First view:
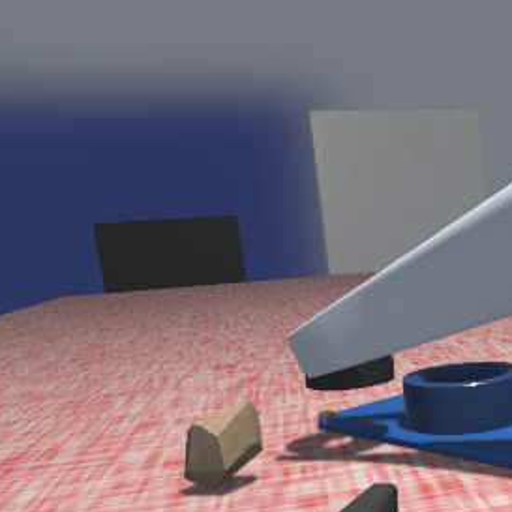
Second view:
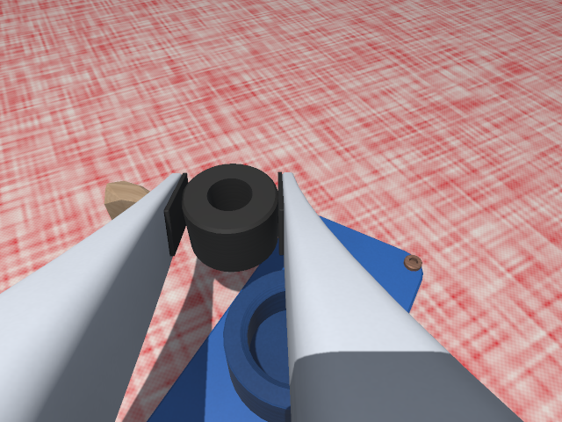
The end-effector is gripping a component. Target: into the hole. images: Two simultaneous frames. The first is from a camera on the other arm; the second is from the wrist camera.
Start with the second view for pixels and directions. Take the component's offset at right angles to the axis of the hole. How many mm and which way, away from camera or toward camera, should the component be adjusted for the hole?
35 mm toward the camera.
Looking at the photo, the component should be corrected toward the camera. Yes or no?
Yes
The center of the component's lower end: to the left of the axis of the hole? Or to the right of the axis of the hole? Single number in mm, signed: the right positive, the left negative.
-19
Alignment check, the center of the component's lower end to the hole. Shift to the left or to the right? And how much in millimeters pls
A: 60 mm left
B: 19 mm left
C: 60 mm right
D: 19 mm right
D
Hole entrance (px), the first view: (463,372)
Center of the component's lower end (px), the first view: (351,381)
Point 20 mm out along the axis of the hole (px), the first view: (458,318)
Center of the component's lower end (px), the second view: (234,235)
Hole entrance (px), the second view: (298,330)
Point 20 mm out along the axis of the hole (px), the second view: (301,295)
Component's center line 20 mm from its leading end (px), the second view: (230,195)
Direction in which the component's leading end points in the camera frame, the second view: [-0.01, 0.67, 0.74]
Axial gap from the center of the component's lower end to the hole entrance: 2 mm
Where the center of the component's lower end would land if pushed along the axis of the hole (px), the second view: (235,239)
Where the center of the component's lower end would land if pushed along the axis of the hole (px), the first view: (351,387)
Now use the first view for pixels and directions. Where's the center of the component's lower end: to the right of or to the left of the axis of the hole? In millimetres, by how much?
Left, 40 mm
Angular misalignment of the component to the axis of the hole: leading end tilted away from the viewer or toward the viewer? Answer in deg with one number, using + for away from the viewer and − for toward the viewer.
0
